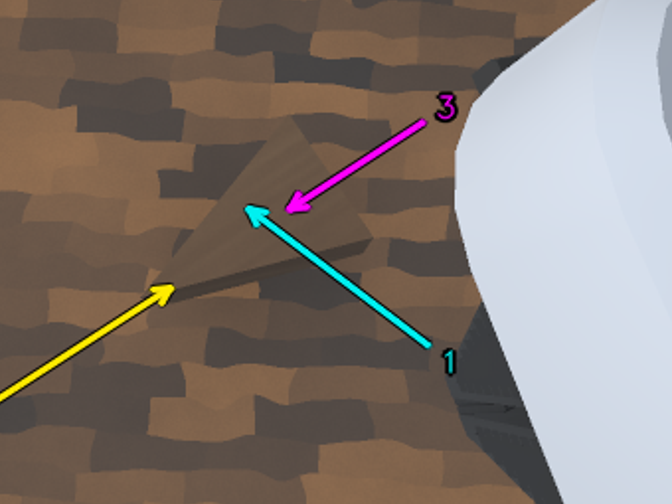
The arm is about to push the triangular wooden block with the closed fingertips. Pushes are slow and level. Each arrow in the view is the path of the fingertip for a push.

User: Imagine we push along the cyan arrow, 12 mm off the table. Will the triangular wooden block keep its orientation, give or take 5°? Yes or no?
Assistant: No
